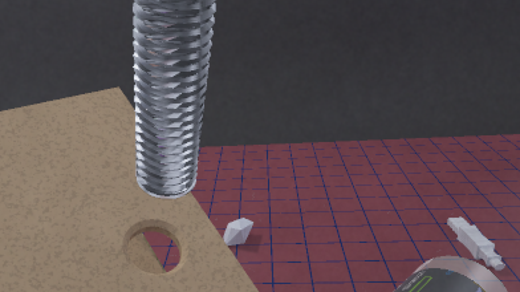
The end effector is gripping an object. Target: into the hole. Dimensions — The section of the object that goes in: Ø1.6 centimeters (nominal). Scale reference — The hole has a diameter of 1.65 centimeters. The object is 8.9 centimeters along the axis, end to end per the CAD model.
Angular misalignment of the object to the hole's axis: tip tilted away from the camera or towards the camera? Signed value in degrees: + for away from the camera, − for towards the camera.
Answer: -3
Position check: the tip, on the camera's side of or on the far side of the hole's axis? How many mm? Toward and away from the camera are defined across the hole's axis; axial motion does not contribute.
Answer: far side, 5.2 mm
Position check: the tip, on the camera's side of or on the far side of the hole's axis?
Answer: far side
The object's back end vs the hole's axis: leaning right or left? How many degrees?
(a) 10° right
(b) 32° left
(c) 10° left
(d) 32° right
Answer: c
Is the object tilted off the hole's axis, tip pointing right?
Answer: yes
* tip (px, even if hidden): [166, 179]
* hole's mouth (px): [155, 246]
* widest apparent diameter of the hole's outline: 56 px
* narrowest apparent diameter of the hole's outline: 47 px
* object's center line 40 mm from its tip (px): [172, 38]
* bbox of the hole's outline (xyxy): [128, 223, 182, 271]
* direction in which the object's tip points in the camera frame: [-0.11, 0.64, 0.76]
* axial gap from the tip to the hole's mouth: 24.7 mm
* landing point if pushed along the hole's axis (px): [150, 230]
